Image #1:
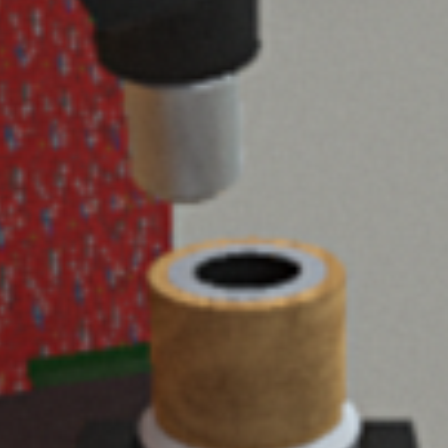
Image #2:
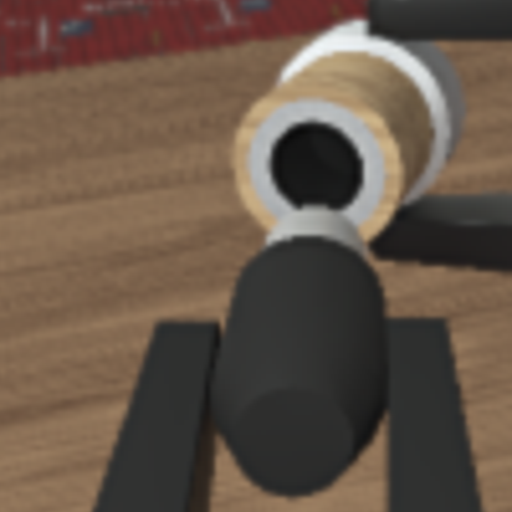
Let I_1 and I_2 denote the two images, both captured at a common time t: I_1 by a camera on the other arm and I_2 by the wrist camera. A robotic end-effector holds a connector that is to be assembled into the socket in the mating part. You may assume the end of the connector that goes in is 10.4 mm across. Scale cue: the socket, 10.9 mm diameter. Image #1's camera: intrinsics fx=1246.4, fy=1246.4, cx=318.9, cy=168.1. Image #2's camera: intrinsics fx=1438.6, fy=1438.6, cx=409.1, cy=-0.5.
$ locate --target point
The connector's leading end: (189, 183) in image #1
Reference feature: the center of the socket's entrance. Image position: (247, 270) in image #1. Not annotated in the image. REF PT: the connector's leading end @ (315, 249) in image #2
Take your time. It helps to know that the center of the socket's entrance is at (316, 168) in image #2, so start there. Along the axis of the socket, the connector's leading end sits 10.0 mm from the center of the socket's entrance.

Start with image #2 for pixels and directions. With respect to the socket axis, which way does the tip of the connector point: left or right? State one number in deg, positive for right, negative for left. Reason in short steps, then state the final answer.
Tip at (315, 249)
30 mm back along its center line: (299, 390)
If it were straight, that would be at (203, 381)
The difference has a component of 91.2 px right
At about 11.44 px/mm, that's 91.2 / 11.44 = 8.0 mm
Its tail end leans asin(8.0 / 30) = 15° that way, so its tip points left
=> -15
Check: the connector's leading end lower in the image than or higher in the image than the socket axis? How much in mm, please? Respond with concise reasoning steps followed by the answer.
Tip at (315, 249), socket at (316, 168)
Gap along the axis ≈ 10.0 mm
Pushed straight in, it lands at (343, 215)
Its miss has a component of 44.7 px down in the image
Scale that way ≈ 8.67 px/mm
Offset = 44.7 / 8.67 = 5.2 mm
=> lower, 5.2 mm
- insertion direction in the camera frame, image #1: [0.00, 0.96, 0.28]
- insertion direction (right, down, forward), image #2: [0.25, -0.20, 0.95]
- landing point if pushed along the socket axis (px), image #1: (192, 282)
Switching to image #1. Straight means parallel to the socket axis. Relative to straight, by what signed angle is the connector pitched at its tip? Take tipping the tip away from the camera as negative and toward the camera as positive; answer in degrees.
-15°
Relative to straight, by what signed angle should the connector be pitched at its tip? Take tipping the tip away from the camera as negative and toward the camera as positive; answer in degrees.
+15°
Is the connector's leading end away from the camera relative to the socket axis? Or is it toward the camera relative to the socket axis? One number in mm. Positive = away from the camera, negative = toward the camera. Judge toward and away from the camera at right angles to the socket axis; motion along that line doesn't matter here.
-2.6
